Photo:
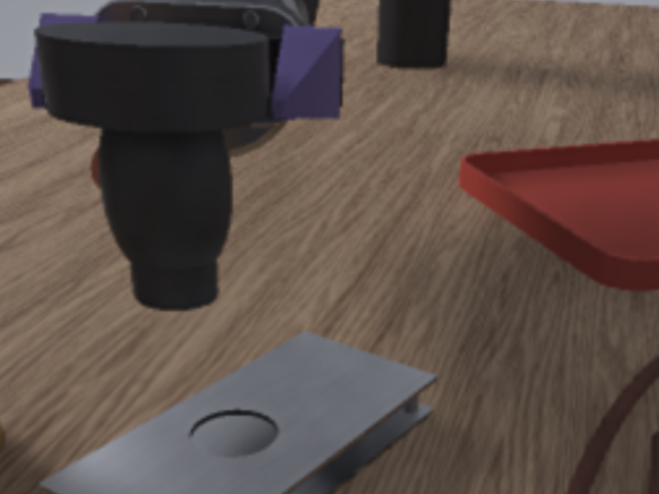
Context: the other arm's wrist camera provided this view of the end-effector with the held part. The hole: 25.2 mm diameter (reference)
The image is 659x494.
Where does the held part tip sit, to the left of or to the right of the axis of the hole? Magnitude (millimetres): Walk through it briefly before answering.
Tip at (176, 296), hole at (234, 432)
Gap along the axis ≈ 32.9 mm
Pushed straight in, it lands at (189, 399)
Its miss has a component of 41.2 px left
Scale that way ≈ 3.43 px/mm
Offset = 41.2 / 3.43 = 12.0 mm
Final answer: 12.0 mm left
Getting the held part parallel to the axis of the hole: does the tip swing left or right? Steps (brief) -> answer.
Tip at (176, 296)
50 mm back along its center line: (159, 95)
If it were straight, that would be at (151, 97)
The difference has a component of 7.5 px right
At about 4.23 px/mm, that's 7.5 / 4.23 = 1.8 mm
Its rear end leans asin(1.8 / 50) = 2° that way, so its tip points left
Final answer: right
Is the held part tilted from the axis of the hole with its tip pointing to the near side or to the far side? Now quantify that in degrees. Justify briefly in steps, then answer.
If it were straight, the held part would be seen about 67° from end-on
It's seen about 70° from end-on
Its rear end leans 70 - 67 = 3° to the far side, so its tip points to the near side
Final answer: 3° to the near side
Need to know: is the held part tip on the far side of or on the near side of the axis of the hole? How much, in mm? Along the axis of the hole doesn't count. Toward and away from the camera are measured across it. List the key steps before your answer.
Tip at (176, 296), hole at (234, 432)
Gap along the axis ≈ 32.9 mm
Pushed straight in, it lands at (189, 399)
Its miss has a component of 36.1 px to the far side
Scale that way ≈ 1.76 px/mm
Offset = 36.1 / 1.76 = 20.5 mm
Final answer: 20.5 mm to the far side
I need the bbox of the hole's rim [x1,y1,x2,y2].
[190, 409, 278, 457]
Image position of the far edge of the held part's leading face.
(175, 282)
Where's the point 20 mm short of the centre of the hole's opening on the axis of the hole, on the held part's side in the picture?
(229, 369)
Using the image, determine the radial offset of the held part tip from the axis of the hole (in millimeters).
23.8
